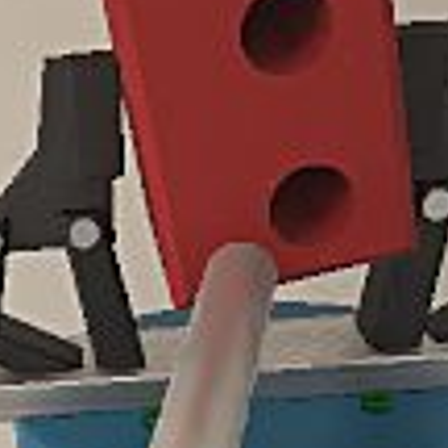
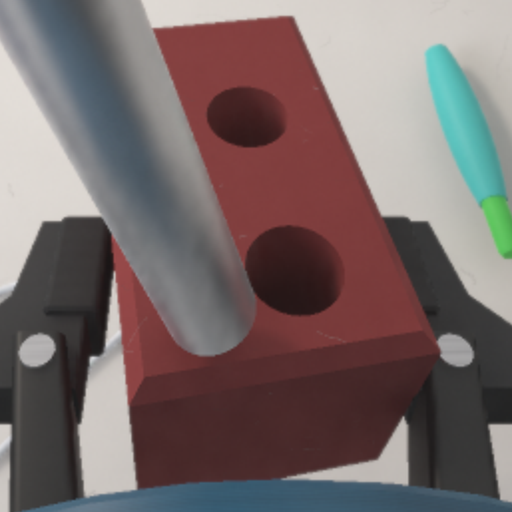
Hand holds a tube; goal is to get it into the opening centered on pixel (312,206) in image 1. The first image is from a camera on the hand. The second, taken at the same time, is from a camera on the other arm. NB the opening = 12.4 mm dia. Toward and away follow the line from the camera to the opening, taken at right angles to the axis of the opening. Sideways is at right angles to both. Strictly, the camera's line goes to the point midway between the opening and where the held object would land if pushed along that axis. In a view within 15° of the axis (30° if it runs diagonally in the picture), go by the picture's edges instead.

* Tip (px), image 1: (241, 275)
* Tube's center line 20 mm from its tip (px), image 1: (224, 338)
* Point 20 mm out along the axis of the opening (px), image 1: (343, 265)
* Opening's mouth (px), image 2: (294, 268)
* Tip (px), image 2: (211, 309)
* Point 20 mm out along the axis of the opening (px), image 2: (317, 167)
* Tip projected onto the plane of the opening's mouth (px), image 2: (209, 327)
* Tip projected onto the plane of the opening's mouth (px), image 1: (236, 262)

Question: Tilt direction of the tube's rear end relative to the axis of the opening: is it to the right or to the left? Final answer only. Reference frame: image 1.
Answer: Left

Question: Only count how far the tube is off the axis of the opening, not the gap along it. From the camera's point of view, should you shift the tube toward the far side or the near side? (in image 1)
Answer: The near side

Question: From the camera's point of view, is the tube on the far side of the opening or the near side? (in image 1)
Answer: The far side
